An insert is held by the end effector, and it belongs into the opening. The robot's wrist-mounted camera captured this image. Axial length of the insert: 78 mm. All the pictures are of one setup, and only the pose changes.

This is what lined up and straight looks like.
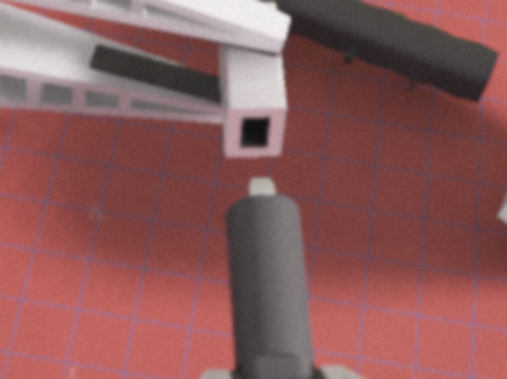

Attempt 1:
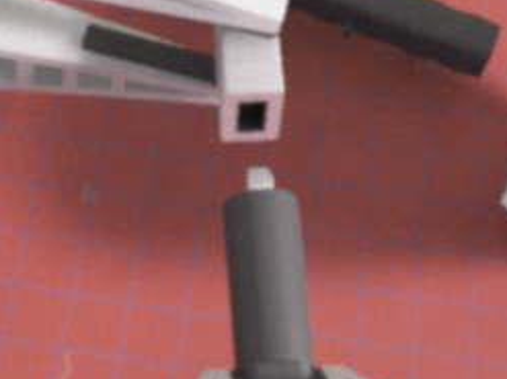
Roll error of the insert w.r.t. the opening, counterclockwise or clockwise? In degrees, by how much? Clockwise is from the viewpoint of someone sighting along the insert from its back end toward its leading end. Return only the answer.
0 deg
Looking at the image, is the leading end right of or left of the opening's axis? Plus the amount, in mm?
0.0 mm
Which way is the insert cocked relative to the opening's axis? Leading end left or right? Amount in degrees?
0 deg
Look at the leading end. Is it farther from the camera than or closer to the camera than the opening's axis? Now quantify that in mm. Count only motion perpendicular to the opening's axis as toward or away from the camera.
0.5 mm farther

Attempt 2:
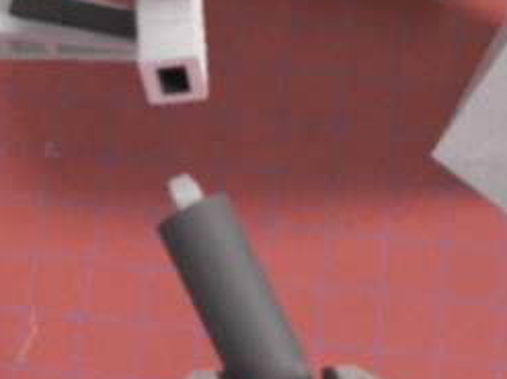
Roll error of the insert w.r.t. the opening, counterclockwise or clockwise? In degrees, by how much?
7 deg clockwise
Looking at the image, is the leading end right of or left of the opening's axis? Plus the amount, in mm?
0.4 mm left
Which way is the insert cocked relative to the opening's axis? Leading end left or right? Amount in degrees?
22 deg left
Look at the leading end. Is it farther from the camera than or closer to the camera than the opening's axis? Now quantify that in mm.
1.2 mm closer

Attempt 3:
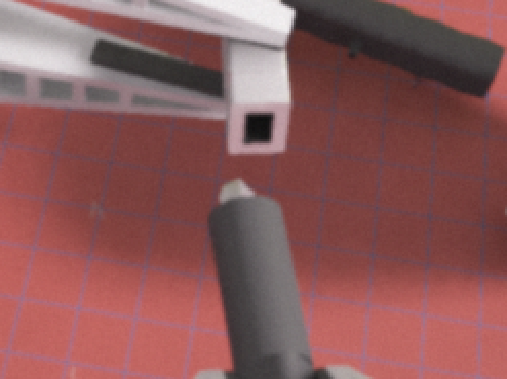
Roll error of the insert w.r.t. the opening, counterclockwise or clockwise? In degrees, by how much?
30 deg counterclockwise
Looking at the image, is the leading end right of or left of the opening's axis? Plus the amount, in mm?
4.0 mm left
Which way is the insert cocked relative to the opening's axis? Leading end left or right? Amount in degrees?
6 deg left
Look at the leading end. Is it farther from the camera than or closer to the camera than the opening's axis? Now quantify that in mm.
2.9 mm farther

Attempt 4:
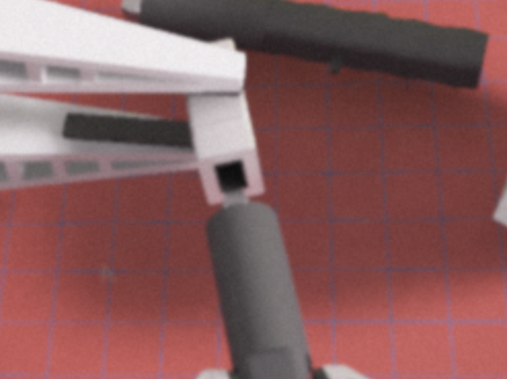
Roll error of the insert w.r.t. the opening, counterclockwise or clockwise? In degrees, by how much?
1 deg clockwise
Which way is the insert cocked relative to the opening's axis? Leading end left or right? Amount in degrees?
1 deg left
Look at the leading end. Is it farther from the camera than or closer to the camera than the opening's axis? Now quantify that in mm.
3.5 mm farther
